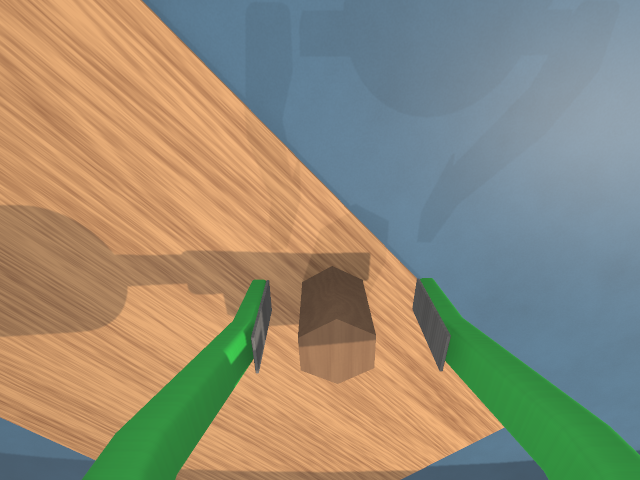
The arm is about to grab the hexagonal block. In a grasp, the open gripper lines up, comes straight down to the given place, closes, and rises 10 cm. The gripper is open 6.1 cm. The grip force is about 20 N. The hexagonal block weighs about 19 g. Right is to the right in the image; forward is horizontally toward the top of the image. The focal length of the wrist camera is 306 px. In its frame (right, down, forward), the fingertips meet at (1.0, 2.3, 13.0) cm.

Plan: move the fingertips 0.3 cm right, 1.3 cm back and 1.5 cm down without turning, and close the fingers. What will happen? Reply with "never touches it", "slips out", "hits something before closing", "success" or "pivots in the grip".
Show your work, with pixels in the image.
Open fingertips: (282, 299) and (407, 298)
Their height above the table: 0.9 cm
Way in: clear.
The fingers overlap it by 3.1 cm from their tips.
Width at the pads: 3.0 cm
Once gripped, the pads press on it head-on.
Weight: about 19 g
Center of mass: (334, 320), 0.5 cm horizontally from the middle of where it's gripped
The pads can hold that.
Answer: success

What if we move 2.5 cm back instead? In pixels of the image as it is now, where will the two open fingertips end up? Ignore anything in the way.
(274, 339) and (407, 338)

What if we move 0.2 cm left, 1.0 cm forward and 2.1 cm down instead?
(271, 251) and (399, 250)

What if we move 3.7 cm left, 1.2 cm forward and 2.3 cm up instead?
(149, 307) and (330, 305)

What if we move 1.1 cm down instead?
(274, 280) and (407, 279)

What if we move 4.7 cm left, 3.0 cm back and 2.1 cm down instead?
(190, 318) and (306, 317)

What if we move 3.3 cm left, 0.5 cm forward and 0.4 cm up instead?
(185, 290) and (336, 289)
